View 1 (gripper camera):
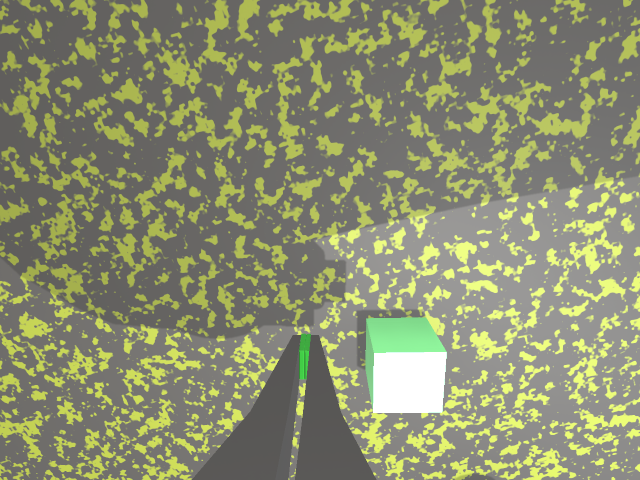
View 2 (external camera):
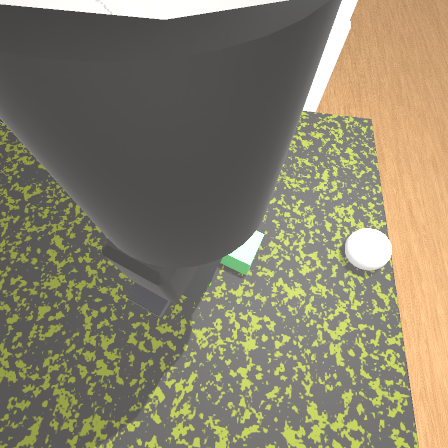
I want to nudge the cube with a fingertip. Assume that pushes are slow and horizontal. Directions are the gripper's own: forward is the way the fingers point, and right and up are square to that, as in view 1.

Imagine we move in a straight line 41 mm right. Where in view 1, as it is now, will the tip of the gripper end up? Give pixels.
(387, 347)

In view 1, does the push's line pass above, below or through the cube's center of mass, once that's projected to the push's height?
Above it

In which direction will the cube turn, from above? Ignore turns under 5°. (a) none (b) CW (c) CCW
b

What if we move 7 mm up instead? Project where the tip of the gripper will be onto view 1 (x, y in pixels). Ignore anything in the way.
(306, 334)

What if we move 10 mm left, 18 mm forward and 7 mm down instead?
(290, 339)

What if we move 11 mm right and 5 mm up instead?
(327, 337)

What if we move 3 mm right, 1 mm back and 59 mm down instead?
(313, 443)

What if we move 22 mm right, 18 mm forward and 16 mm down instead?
(346, 353)

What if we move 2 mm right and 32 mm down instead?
(310, 400)
